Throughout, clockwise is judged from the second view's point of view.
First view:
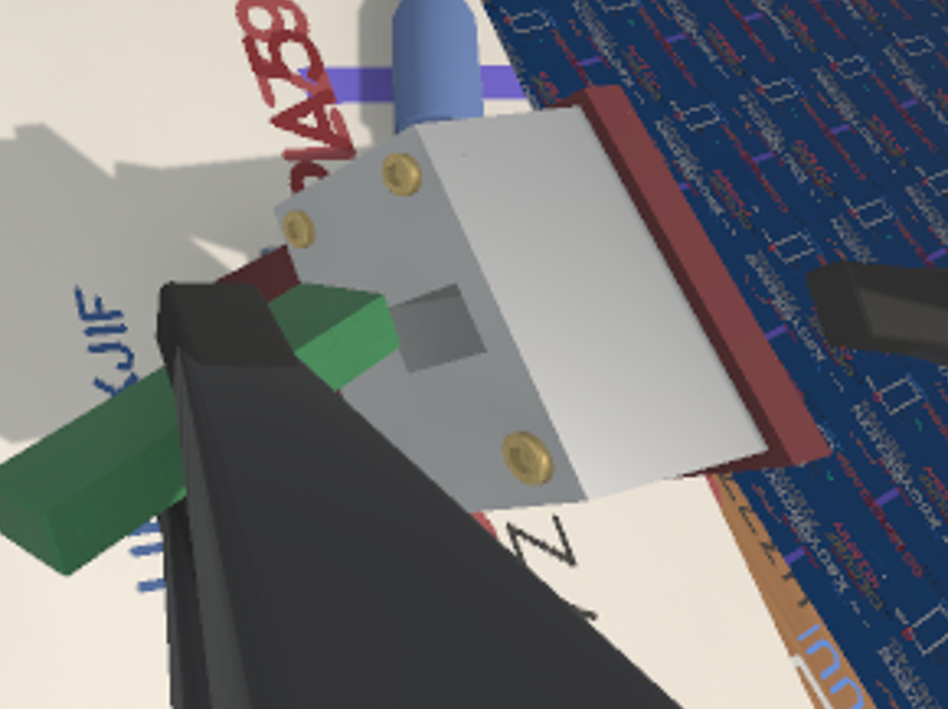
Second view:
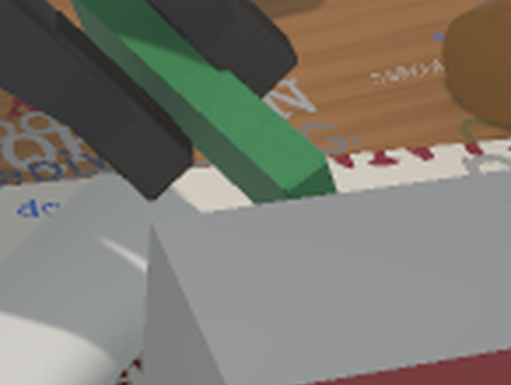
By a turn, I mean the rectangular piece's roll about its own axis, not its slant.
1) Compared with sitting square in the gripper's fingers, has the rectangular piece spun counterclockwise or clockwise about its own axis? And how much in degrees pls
clockwise, 22 degrees
